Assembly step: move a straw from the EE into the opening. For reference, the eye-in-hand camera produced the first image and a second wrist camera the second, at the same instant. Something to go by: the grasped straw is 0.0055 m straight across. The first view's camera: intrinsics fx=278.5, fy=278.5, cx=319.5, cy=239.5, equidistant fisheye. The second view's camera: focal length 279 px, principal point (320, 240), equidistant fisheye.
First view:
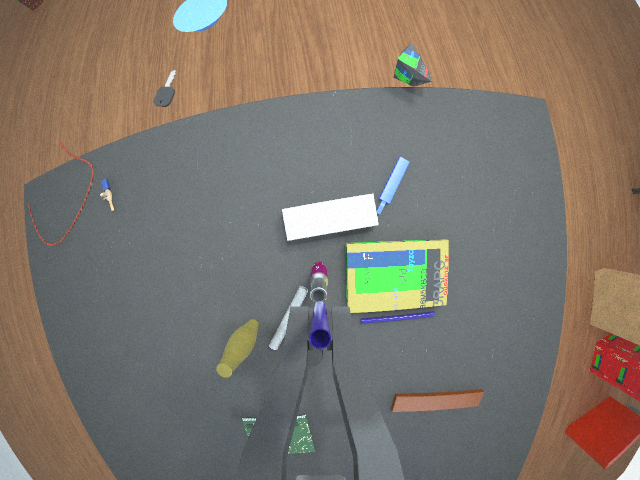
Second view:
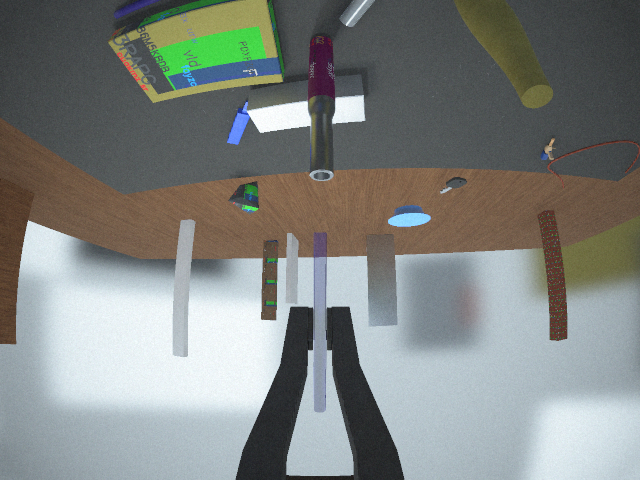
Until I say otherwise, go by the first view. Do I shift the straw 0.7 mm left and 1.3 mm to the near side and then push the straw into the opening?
Not yet. That move goes the wrong way. Swing the straw's tail end 12° to the far side, pivoting on its tip. Move the straw 0.7 mm left and 1.3 mm to the far side. Then guide it straight in.
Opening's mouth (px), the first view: (318, 295)
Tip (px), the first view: (319, 306)
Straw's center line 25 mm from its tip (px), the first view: (319, 311)
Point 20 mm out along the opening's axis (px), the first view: (318, 305)
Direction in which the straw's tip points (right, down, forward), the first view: [0.00, 0.13, 0.99]
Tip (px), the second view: (320, 232)
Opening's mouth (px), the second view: (321, 176)
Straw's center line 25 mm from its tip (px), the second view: (320, 293)
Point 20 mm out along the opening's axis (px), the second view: (321, 219)
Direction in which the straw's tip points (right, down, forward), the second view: [0.00, -1.00, 0.05]
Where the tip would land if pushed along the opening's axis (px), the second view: (320, 177)
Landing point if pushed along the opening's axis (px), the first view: (319, 293)
